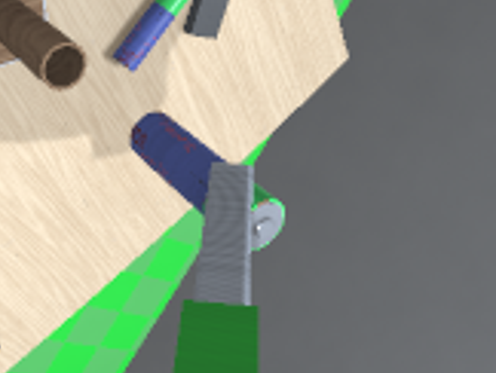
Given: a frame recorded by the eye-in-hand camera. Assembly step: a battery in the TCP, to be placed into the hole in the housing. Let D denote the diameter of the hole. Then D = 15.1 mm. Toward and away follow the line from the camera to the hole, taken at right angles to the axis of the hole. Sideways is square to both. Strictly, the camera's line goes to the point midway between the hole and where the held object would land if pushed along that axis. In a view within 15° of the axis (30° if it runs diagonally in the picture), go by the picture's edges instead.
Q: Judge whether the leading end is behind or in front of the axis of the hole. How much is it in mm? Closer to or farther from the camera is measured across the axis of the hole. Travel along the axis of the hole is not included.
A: 0.5 mm behind
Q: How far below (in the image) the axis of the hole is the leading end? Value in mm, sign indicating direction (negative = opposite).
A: -0.5
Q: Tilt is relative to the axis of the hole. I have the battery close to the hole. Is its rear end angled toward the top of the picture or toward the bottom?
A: Bottom
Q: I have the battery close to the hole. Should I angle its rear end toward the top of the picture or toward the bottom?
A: Top
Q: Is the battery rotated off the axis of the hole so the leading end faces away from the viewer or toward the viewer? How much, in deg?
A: 3° away
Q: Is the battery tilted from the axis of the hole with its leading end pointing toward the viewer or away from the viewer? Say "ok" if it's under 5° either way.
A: ok
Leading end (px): (150, 133)
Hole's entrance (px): (64, 66)
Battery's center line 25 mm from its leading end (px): (200, 176)
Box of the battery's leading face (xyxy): [128, 110, 172, 155]
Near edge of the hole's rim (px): (50, 55)
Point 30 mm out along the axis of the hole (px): (109, 103)
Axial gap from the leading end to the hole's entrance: 51.1 mm
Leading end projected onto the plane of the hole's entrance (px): (66, 66)
